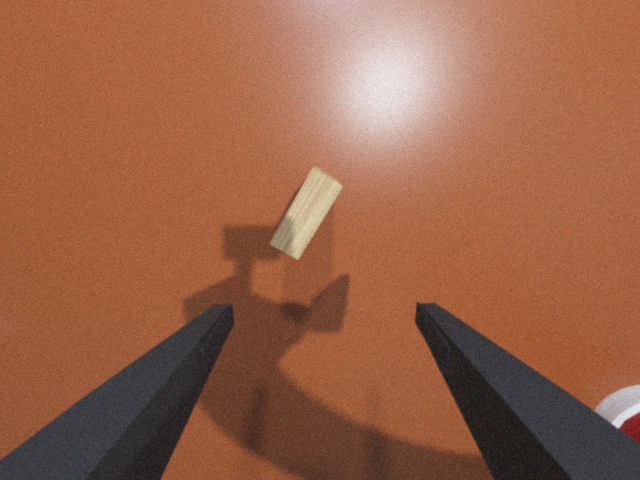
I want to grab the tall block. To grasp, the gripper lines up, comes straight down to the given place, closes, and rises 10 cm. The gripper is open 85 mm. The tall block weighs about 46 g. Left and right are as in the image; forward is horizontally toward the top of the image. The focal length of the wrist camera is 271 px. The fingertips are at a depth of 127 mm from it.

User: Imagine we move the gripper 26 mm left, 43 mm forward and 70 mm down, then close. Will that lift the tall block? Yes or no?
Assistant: Yes

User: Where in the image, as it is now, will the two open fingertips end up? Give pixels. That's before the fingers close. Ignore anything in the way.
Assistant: (222, 201) and (349, 200)

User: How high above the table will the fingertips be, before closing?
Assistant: 50 mm

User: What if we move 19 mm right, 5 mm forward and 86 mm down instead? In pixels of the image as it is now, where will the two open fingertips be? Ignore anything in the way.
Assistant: (292, 247) and (403, 246)

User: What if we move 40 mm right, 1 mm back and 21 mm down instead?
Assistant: (318, 294) and (476, 292)

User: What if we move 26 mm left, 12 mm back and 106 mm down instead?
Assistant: (244, 260) and (343, 259)

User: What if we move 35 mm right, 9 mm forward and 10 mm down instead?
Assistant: (308, 286) and (481, 285)
